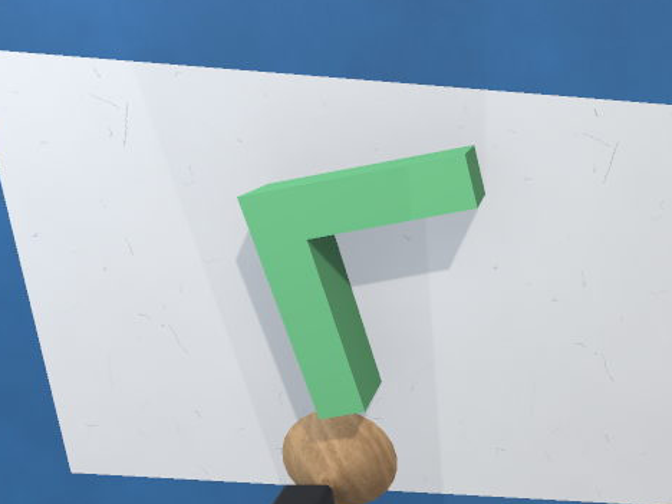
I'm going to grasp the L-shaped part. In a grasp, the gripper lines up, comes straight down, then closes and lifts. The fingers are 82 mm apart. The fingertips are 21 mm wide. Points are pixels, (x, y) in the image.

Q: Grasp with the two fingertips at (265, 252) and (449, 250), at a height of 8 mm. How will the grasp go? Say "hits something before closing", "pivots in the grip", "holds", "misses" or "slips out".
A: holds
